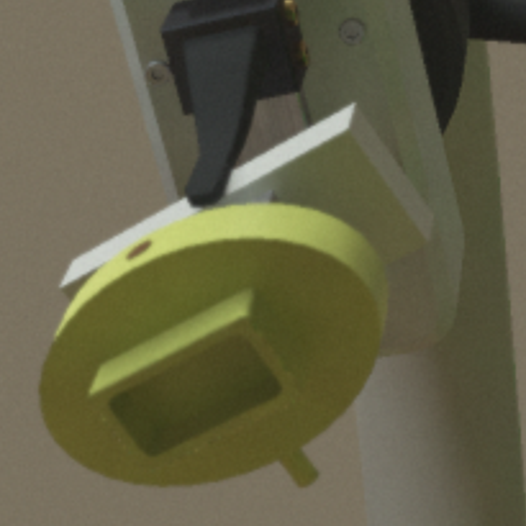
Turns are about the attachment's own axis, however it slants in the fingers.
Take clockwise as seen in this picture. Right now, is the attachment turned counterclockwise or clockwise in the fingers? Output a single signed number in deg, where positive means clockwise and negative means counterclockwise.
-19.4

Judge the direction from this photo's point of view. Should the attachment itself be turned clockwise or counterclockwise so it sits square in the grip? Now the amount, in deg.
clockwise, 19.4°

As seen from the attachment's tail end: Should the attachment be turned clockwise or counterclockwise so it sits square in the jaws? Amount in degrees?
counterclockwise, 19.4°

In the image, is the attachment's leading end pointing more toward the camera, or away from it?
toward
